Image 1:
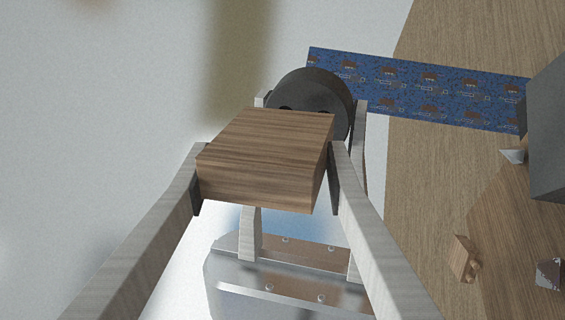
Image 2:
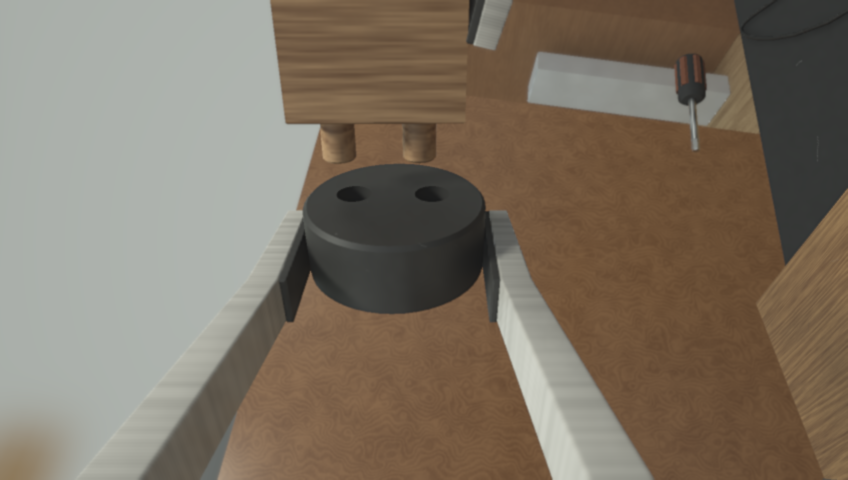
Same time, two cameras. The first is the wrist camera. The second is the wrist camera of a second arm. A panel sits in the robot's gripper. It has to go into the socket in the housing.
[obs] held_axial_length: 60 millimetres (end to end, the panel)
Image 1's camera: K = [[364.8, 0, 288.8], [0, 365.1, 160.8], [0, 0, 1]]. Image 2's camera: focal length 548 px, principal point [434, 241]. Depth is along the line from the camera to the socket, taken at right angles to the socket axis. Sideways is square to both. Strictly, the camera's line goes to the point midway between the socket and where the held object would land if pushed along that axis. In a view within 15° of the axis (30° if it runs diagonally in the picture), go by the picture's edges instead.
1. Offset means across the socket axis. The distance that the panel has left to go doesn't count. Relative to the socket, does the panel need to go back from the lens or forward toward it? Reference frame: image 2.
Forward toward the lens, 2.6 mm.

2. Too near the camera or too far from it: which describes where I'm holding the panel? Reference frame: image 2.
Too far from it.

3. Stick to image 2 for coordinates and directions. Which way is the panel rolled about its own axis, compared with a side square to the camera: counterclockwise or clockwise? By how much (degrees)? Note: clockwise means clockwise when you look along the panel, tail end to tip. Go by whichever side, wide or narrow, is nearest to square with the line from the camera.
4° clockwise

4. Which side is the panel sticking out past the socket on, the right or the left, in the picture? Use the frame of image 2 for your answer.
left

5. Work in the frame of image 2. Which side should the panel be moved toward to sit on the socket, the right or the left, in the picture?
right

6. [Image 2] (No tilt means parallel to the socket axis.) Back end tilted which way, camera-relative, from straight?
Away from the camera.

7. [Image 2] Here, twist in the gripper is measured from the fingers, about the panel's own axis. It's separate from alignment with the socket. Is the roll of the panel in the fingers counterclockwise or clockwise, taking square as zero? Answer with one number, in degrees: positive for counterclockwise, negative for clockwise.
-1
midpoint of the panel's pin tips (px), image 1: [294, 118]
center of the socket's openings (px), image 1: [304, 116]
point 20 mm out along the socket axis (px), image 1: [294, 135]
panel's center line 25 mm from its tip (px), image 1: [280, 140]
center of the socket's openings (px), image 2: [393, 193]
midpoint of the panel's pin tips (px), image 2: [379, 158]
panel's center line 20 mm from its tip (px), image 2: [375, 71]
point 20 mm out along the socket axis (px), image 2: [389, 112]
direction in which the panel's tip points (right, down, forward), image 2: [0.00, 0.88, 0.47]
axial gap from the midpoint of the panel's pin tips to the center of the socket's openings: 8.0 mm
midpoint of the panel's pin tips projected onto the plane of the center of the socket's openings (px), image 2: [381, 189]
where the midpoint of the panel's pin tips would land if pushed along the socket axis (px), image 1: [298, 110]
